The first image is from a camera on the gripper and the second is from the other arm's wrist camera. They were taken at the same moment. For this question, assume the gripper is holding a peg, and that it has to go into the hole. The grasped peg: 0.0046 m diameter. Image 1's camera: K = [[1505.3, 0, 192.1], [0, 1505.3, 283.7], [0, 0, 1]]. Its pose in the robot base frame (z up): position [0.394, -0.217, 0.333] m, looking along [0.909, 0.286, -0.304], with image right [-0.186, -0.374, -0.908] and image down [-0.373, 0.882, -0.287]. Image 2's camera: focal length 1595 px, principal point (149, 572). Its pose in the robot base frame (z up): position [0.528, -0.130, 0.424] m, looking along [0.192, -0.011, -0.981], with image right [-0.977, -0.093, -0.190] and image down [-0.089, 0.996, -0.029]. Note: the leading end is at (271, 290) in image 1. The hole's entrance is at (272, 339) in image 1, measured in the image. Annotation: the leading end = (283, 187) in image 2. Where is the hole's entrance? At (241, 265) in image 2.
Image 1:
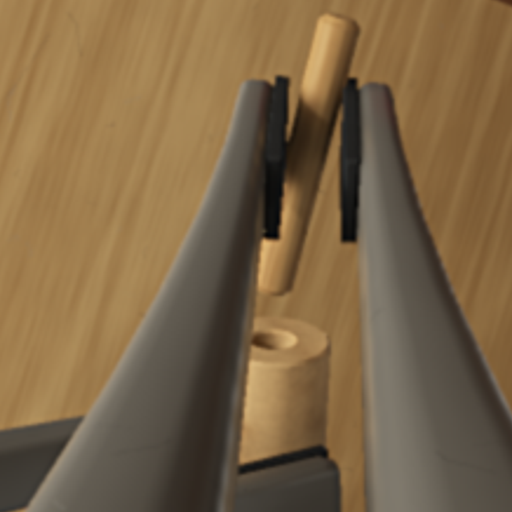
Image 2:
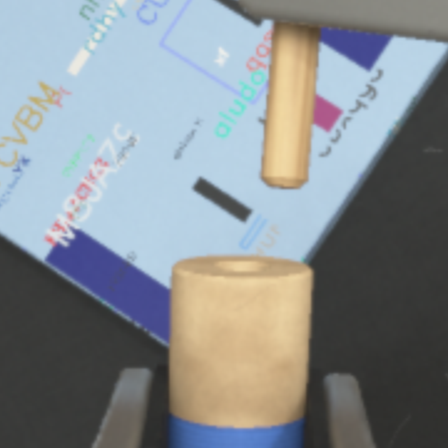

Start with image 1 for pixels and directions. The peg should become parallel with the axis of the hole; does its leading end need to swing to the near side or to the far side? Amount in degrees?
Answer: 2° to the far side
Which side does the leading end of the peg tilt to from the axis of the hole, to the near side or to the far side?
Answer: Near side
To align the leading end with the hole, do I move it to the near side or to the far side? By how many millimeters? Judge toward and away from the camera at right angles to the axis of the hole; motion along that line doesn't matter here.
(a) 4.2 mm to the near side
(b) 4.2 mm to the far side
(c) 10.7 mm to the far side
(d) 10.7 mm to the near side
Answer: b
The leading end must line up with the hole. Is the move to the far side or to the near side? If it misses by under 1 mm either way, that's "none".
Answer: Far side
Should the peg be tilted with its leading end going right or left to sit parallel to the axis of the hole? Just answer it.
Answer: Right
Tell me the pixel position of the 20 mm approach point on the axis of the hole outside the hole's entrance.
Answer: (277, 179)
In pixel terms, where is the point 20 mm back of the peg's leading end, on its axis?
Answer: (313, 125)
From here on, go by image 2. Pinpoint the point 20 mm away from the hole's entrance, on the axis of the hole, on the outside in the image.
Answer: (249, 55)
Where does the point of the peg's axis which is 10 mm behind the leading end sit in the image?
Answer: (292, 80)
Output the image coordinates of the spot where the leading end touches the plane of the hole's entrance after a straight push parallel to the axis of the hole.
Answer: (279, 270)
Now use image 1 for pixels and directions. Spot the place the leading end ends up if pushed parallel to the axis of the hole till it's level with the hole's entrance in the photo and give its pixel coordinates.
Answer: (269, 353)
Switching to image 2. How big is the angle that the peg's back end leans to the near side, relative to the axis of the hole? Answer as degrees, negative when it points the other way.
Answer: -12
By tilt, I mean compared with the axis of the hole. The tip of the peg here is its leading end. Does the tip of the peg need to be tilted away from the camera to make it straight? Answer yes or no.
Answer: yes
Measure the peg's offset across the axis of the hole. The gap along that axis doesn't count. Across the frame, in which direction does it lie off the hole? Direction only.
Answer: right
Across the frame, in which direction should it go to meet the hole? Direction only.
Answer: left
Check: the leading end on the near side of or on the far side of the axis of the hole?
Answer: Near side
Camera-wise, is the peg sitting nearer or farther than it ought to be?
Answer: nearer
